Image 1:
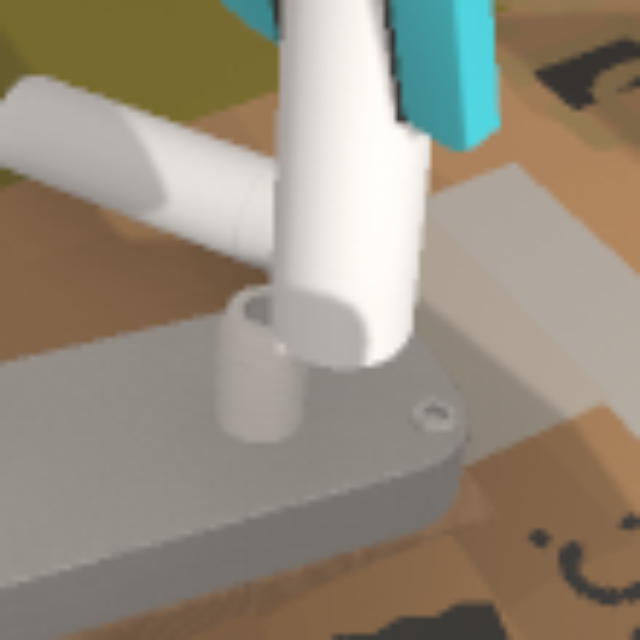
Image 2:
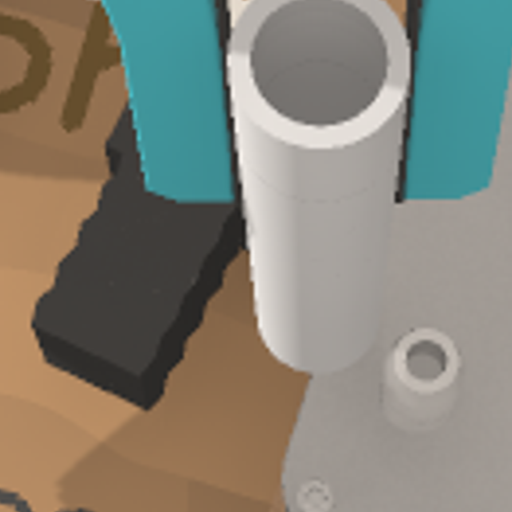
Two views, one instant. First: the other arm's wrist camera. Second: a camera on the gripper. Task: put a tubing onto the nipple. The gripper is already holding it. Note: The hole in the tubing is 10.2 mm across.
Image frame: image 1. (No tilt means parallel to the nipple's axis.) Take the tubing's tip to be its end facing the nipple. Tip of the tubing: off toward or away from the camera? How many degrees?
Away, 2°
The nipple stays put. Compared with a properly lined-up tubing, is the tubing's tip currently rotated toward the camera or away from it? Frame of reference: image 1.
The tip is rotated 2° away from the camera.
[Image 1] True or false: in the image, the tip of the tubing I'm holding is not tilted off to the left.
True
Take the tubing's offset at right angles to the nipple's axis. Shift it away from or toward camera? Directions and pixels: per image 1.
Away
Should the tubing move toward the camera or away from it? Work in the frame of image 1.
away
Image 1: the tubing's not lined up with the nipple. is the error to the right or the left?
to the right
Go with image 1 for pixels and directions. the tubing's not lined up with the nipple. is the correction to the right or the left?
to the left
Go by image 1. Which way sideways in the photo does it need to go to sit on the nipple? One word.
left
